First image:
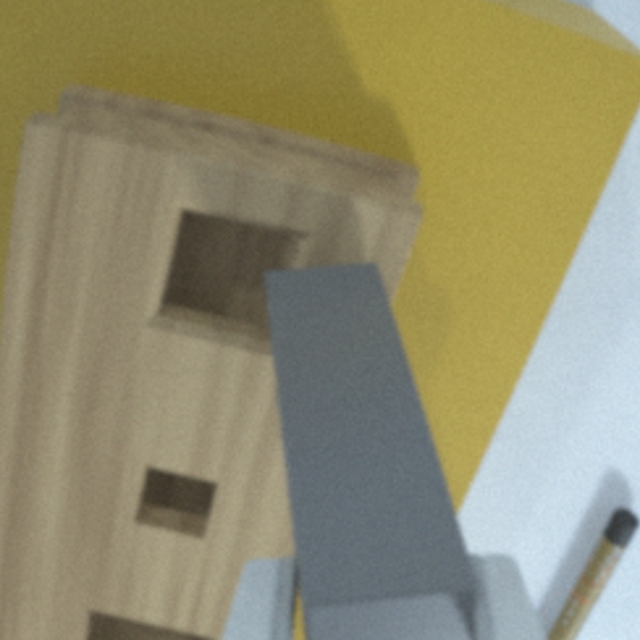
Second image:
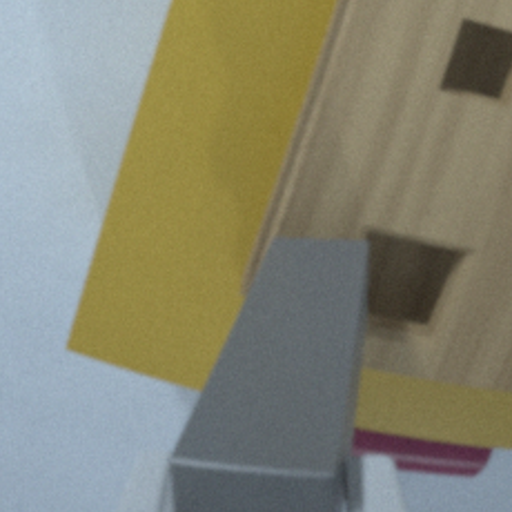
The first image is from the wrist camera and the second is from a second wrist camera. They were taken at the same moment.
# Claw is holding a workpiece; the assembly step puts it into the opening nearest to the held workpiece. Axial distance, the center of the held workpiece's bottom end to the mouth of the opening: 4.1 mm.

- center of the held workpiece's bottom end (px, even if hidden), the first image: (322, 313)
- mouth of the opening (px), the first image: (225, 281)
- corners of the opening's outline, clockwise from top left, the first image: (177, 211), (301, 241), (271, 347), (154, 319)
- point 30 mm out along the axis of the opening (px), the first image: (200, 354)
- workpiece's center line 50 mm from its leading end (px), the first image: (355, 472)
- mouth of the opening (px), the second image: (402, 289)
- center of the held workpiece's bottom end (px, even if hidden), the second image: (320, 280)
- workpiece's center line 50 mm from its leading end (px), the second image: (290, 393)
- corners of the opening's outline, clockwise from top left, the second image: (369, 233), (468, 255), (432, 341), (335, 320)
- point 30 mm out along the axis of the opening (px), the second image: (424, 355)
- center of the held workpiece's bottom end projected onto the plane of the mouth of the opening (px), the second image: (319, 272)
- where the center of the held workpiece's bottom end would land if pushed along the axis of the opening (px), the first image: (324, 304)
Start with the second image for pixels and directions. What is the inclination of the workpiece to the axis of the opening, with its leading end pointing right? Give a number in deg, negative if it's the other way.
+8
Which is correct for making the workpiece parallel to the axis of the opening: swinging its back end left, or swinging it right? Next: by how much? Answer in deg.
right, 8°
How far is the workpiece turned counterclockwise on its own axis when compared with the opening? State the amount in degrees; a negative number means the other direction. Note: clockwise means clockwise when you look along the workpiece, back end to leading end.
+18
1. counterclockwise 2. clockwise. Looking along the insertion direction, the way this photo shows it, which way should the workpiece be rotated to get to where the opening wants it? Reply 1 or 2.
2
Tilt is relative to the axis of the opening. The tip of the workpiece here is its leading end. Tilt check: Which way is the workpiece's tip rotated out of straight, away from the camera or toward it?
The tip is rotated 5° away from the camera.
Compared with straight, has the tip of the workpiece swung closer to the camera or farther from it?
farther
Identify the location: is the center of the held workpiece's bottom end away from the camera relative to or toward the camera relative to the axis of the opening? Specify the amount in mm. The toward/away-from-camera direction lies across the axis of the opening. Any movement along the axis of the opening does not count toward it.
toward, 9.5 mm
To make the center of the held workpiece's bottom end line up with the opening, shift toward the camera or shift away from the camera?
away
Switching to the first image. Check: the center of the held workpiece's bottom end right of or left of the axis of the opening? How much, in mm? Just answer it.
right, 19.6 mm
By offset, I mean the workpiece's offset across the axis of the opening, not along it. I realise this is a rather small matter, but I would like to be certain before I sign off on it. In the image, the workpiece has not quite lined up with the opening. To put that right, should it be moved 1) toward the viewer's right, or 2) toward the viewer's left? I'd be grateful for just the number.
2
